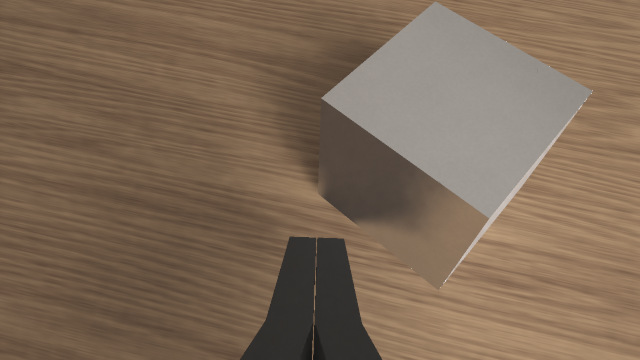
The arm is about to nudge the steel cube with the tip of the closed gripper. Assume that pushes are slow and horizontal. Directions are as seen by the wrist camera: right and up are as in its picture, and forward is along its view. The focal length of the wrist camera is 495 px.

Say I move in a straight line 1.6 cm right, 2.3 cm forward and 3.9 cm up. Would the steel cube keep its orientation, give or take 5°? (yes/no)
no

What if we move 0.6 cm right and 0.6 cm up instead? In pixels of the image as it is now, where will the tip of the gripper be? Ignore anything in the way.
[343, 239]

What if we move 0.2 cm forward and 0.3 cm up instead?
[315, 253]
